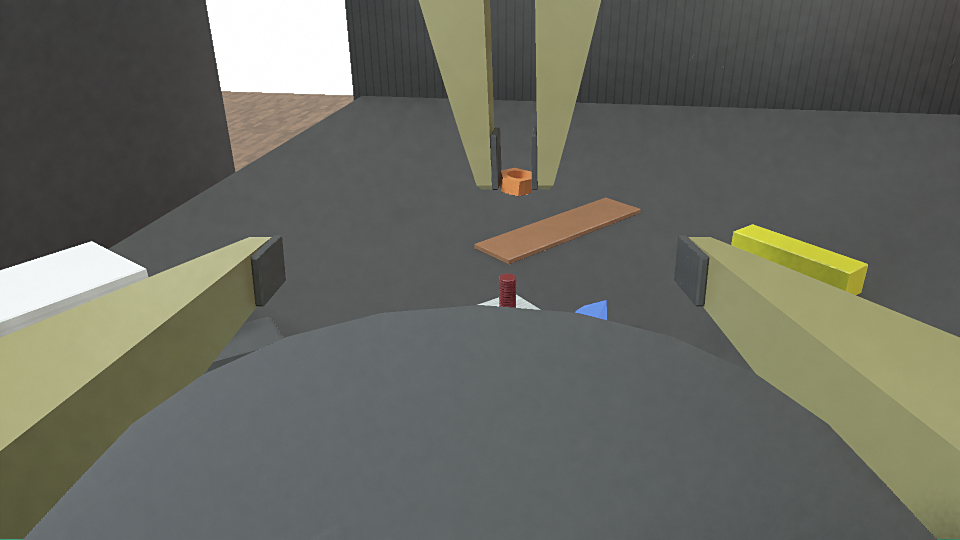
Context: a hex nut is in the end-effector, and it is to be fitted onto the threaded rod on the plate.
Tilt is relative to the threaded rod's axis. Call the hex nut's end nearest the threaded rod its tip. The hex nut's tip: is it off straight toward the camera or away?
Away, by 4°.

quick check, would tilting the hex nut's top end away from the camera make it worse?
no

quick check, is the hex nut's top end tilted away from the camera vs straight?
no

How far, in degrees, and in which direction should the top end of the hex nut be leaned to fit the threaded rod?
5° to the left

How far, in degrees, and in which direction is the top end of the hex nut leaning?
5° to the right

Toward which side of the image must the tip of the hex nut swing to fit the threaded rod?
Right

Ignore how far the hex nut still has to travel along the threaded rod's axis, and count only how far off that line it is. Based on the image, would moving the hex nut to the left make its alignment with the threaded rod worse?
No
